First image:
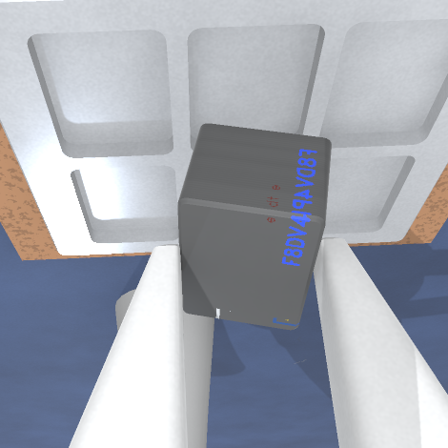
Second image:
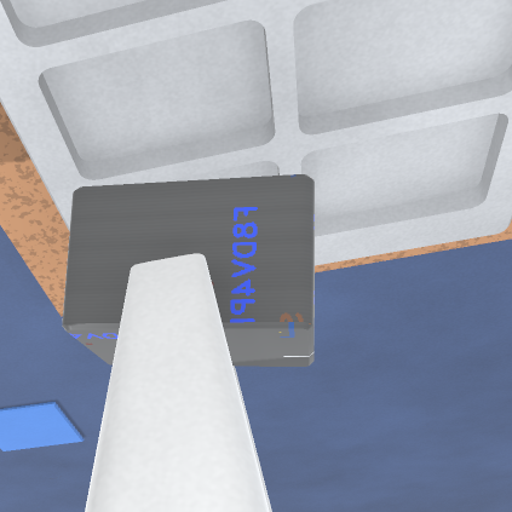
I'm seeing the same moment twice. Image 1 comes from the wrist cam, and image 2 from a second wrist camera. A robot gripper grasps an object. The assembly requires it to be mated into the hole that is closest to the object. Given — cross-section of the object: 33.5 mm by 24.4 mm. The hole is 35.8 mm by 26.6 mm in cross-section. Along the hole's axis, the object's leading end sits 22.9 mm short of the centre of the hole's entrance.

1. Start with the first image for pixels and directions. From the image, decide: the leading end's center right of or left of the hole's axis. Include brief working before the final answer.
Leading end at [258, 194], hole at [250, 96]
Gap along the axis ≈ 22.9 mm
Pushed straight in, it lands at [248, 110]
Its miss has a component of 3.5 px left
Scale that way ≈ 4.59 px/mm
Offset = 3.5 / 4.59 = 0.8 mm
Final answer: left

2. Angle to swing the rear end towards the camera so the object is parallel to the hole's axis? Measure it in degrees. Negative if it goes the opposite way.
-12

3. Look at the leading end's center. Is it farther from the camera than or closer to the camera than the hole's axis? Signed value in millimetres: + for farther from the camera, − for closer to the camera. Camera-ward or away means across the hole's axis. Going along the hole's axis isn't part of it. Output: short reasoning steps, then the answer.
The first image: leading end at [258, 194], hole at [250, 96]
The second image: leading end at [200, 214], hole at [162, 109]
Let g be the gap along the axis, d the offset away from the first image's camera, and s the offset to the right in the first image
s ≈ -0.8 mm
In the first image it looks 19.2 mm out along the axis: 0.71 g + 0.7 d = 19.2
In the second image it looks 4.2 mm across the axis (right is positive): 0.96 d - 0.28 s = 4.2
Solving: g = 23.0 mm, d = 4.1 mm
Final answer: 4.1

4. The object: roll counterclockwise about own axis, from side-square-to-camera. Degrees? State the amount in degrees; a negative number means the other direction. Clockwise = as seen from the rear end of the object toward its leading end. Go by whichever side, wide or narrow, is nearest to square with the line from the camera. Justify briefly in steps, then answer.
Across its leading end, its midline runs from [202, 187] to [314, 202]
Square to the camera, that would run from [203, 185] to [313, 204]
So it's rolled about 2° counterclockwise
Final answer: 2
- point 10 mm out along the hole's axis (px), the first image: [254, 132]
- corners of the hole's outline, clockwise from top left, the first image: [187, 28], [327, 23], [299, 149], [190, 153]
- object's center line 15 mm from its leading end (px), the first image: [248, 249]
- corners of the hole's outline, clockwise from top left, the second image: [32, 72], [264, 16], [276, 142], [83, 182]
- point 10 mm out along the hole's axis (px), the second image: [166, 155]
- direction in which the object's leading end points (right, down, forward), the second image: [0.06, -0.98, 0.20]
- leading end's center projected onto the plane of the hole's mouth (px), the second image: [187, 104]
